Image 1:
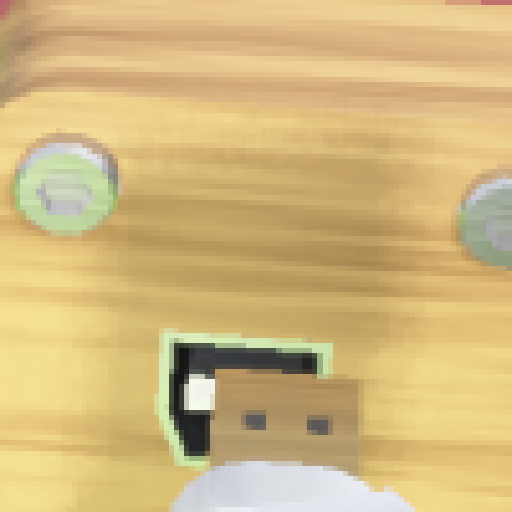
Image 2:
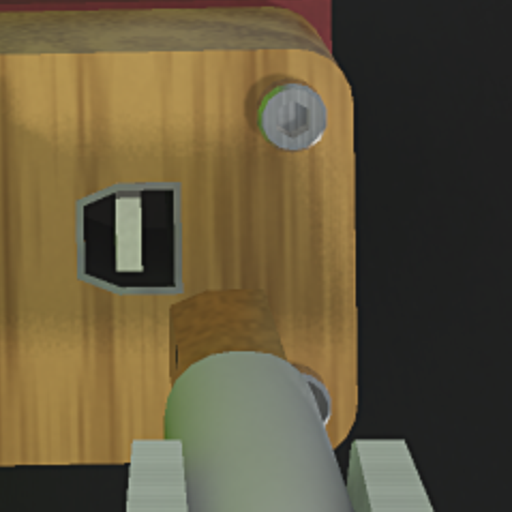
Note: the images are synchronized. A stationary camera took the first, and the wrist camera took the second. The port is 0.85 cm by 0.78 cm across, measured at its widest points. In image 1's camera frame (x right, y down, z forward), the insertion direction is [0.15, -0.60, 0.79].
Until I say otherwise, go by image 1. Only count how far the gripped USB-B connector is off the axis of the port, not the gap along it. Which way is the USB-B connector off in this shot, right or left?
It's off to the right.
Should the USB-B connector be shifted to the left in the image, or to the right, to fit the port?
It should be shifted to the left.
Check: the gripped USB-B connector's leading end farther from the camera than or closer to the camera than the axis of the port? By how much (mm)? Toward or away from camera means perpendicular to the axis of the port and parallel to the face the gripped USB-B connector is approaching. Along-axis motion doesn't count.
6.3 mm closer
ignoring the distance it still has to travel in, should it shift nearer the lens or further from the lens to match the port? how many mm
further from the lens, 6.3 mm
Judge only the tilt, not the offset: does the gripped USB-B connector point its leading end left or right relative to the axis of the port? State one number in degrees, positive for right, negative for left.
-2
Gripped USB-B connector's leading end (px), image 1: [282, 427]
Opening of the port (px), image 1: [241, 404]
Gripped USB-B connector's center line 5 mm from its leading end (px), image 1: [281, 474]
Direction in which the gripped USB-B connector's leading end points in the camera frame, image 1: [0.11, -0.58, 0.81]
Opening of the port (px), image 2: [129, 238]
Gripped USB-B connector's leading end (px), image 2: [216, 338]
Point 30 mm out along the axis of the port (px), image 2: [147, 439]
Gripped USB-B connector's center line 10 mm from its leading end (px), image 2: [234, 414]
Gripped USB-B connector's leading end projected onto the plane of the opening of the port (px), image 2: [201, 267]
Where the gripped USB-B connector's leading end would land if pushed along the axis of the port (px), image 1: [295, 315]
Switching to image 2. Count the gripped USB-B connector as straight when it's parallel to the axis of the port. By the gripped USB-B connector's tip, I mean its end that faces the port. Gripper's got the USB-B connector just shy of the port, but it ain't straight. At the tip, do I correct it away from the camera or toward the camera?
Away
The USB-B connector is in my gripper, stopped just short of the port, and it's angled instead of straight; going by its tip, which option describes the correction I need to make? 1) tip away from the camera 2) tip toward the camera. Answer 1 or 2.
1
